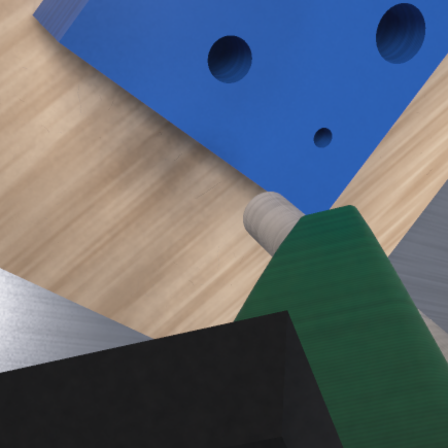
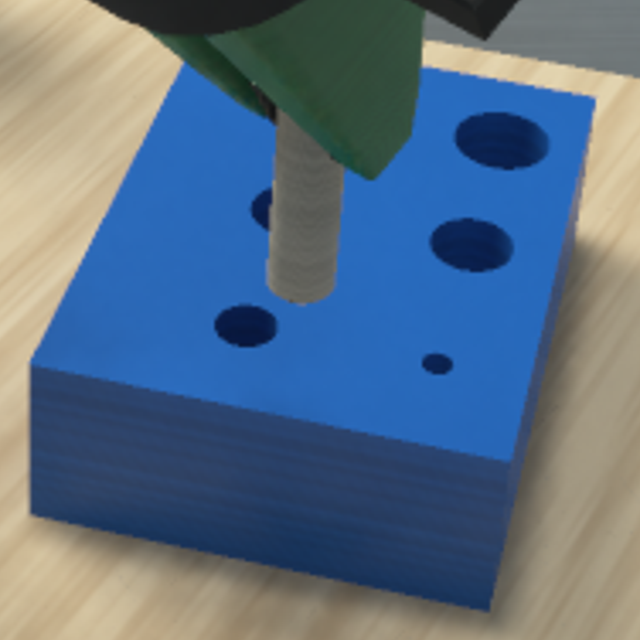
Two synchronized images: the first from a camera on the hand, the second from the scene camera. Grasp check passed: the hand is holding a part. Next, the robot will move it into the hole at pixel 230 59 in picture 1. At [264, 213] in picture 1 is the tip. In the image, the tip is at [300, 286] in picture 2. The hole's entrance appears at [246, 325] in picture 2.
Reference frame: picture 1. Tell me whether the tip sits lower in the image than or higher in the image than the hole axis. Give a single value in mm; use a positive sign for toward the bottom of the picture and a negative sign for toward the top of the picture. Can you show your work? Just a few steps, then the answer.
Tip at [264, 213], hole at [230, 59]
Gap along the axis ≈ 26.1 mm
Pushed straight in, it lands at [214, 167]
Its miss has a component of 104.1 px toward the bottom of the picture
Scale that way ≈ 4.71 px/mm
Offset = 104.1 / 4.71 = 22.1 mm
Final answer: +22.1
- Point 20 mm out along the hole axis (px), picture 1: [271, 82]
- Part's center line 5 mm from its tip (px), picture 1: [275, 223]
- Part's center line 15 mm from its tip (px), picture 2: [307, 197]
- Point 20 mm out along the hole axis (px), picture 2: [252, 219]
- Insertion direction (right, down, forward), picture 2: [-0.08, 0.84, 0.54]
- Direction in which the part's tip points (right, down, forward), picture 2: [-0.08, 0.84, 0.54]
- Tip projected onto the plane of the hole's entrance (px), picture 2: [289, 429]
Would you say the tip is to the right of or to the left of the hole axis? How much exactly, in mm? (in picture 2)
7.3 mm right
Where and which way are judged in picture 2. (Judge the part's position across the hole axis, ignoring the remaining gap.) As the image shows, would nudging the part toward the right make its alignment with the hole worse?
Yes
